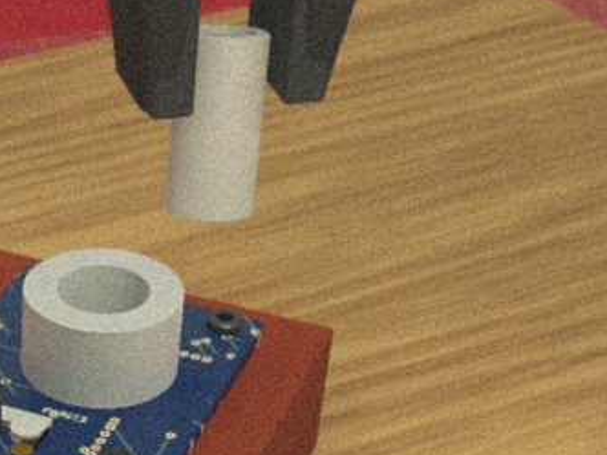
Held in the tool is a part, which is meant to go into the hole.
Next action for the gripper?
Tilt the part's upper end 16° closer to the camera, pivoting on its lower end. Move the part 16.1 mm left and 21.2 mm closer to the camera. Then slide it straight in.
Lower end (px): [207, 210]
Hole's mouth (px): [103, 289]
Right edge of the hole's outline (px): [150, 292]
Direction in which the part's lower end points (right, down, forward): [-0.03, 0.92, 0.39]
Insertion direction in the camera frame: [0.01, 0.78, 0.63]
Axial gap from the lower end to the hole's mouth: 3.8 mm
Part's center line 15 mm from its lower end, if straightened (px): [215, 129]
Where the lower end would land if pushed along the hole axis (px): [206, 230]
